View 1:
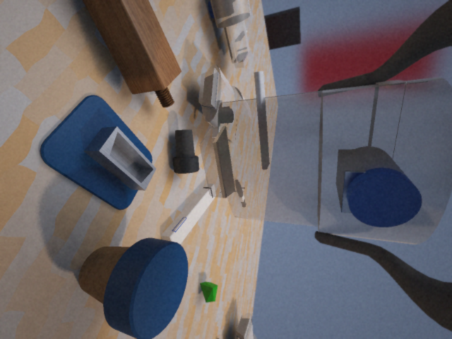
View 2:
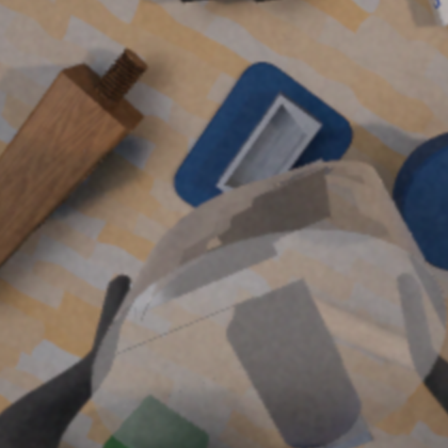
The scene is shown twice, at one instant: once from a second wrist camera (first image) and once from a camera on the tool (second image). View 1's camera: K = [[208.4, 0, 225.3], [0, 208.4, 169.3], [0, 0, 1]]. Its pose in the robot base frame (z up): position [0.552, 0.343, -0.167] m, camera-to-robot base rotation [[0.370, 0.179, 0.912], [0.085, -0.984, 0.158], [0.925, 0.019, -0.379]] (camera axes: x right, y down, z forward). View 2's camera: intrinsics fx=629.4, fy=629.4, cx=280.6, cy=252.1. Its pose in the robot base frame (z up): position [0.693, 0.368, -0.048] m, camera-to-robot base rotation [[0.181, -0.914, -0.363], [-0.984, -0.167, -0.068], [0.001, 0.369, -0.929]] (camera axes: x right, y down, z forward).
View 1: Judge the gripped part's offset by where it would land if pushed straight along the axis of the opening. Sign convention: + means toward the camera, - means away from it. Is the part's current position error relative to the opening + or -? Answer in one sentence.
The error is +.

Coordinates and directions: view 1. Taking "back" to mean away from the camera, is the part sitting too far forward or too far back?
too far forward

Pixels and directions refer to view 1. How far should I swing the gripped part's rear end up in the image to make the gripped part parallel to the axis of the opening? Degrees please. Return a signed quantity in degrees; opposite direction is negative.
0

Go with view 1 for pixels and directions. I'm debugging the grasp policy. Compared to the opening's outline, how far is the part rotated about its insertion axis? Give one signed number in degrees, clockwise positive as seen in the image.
30°
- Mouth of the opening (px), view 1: (132, 161)
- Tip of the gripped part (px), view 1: (210, 165)
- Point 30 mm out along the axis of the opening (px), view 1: (174, 161)
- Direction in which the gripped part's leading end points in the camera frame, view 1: [-0.92, -0.02, 0.38]
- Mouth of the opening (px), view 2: (267, 156)
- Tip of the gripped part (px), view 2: (272, 205)
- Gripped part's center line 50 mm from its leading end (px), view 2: (268, 280)
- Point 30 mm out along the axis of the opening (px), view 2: (266, 178)
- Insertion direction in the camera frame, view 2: [0.00, -0.37, 0.93]
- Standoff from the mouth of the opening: 52.5 mm
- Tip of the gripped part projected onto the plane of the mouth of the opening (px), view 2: (274, 160)
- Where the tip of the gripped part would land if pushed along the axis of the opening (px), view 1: (130, 164)

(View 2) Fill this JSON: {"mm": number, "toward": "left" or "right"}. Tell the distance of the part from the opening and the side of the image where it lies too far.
{"mm": 2.2, "toward": "right"}

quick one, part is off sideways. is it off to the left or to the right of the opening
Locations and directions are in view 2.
to the right
